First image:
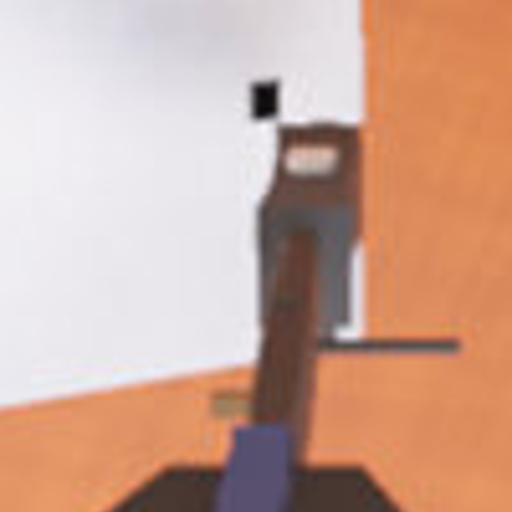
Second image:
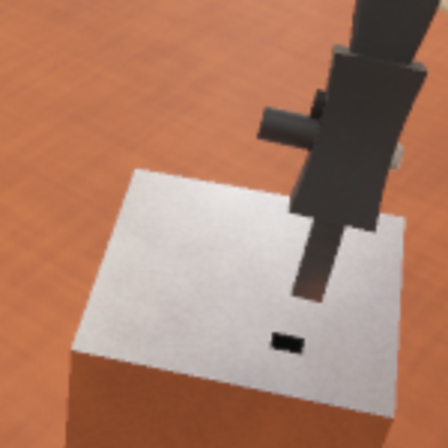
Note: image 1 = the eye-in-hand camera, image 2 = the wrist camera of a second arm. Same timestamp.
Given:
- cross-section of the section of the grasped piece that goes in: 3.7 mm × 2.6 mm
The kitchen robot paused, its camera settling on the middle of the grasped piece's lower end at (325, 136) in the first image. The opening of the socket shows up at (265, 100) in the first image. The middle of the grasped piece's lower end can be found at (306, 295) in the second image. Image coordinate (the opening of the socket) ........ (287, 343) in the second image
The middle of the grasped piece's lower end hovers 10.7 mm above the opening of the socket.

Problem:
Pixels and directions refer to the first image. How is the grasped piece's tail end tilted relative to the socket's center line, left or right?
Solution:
left

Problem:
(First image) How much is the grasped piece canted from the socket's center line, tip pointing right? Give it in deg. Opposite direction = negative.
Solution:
21

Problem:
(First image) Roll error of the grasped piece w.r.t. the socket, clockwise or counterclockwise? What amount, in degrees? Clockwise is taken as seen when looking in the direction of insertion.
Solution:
Unclear from this view: probably between 14° clockwise and 17° counterclockwise. I'd look again from closer, or from another side.

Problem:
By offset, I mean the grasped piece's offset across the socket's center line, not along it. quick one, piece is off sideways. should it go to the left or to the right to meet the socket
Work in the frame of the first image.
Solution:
to the left

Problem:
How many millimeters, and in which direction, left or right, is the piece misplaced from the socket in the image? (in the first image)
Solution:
2 mm, right

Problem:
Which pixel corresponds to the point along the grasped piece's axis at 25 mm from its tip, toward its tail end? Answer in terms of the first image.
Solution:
(307, 249)

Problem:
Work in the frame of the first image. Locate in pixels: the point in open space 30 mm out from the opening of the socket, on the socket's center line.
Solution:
(374, 233)

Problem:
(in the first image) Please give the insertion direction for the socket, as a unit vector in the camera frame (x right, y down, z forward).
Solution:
[-0.36, -0.35, 0.86]

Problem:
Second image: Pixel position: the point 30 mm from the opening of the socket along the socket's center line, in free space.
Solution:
(342, 151)

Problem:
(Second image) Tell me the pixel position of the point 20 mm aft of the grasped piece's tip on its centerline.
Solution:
(355, 134)

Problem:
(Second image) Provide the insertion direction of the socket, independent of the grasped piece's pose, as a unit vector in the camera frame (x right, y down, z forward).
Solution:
[-0.03, 0.68, 0.73]

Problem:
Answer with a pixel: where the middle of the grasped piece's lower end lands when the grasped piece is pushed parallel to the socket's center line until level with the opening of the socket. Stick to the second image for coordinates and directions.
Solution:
(288, 356)

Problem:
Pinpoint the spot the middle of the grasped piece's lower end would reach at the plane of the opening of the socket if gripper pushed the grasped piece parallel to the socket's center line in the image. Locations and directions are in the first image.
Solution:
(289, 93)

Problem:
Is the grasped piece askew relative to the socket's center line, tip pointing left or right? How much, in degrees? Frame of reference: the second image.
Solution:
1° left
